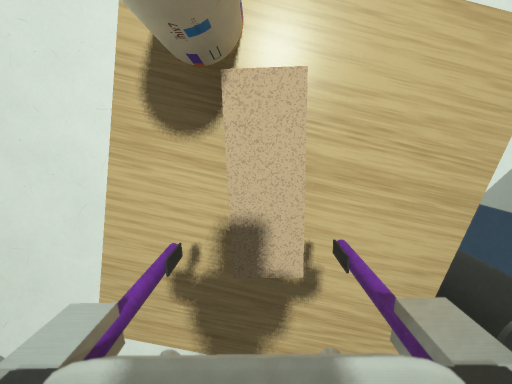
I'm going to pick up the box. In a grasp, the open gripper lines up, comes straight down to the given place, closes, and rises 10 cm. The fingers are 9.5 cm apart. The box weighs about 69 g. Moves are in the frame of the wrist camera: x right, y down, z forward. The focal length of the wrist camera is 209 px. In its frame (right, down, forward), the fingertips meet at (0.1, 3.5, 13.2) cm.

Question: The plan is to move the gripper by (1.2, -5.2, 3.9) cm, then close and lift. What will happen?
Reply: It's held firmly, and lifts cleanly.

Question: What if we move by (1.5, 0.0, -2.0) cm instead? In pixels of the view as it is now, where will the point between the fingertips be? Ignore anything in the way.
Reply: (285, 257)
